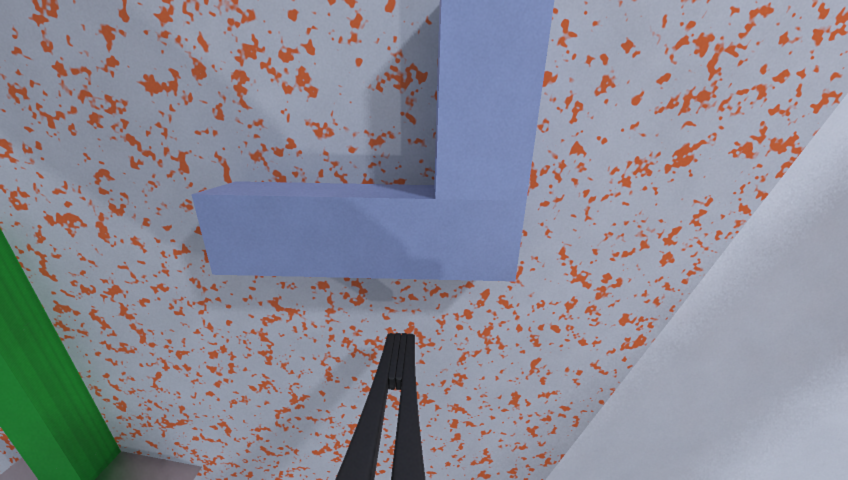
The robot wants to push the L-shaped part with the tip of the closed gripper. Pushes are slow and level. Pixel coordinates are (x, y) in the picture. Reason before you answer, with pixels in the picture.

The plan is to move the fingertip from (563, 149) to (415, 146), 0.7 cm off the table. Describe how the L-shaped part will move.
Center of mass: (404, 188)
Looking along the push, its line passes 1.4 cm right of the center of mass.
Pushing on the right turns it counterclockwise.
Answer: It slides, and turns counterclockwise by about 15° (seen from above).
